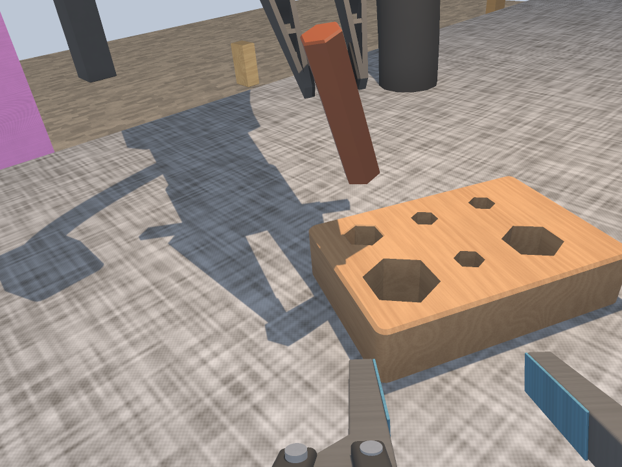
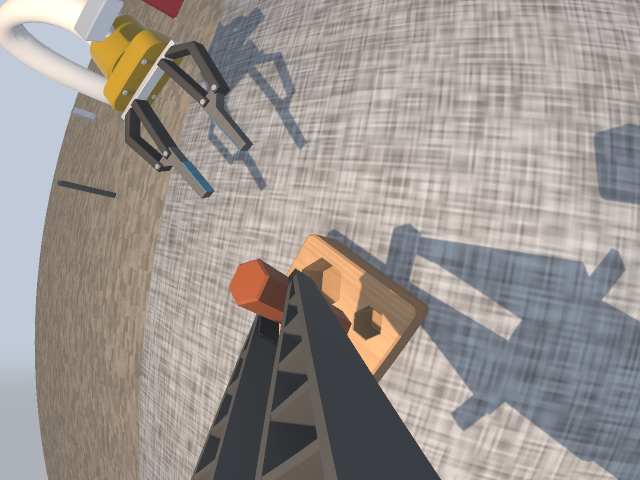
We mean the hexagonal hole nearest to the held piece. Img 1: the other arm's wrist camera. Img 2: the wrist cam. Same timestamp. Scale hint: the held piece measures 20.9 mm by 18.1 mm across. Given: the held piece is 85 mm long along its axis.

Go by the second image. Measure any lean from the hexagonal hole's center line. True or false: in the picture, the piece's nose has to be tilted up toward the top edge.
True
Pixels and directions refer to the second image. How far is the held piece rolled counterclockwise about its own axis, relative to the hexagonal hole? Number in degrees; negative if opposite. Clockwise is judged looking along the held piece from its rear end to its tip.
-11
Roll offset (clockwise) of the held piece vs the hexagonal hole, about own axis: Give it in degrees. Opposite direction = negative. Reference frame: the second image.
11
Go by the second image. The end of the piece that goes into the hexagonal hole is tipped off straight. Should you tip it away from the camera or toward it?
toward
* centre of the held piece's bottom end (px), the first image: [362, 174]
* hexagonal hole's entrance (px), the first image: [363, 234]
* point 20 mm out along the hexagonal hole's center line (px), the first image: [362, 206]
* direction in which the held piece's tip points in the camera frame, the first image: [0.30, 0.67, 0.68]
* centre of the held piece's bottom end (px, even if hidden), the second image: [336, 327]
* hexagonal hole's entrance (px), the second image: [366, 323]
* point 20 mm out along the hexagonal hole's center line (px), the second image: [353, 325]
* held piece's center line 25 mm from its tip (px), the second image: [316, 317]
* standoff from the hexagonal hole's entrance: 41.2 mm
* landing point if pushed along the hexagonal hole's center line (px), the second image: [366, 322]
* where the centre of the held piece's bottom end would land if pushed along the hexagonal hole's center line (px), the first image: [363, 235]
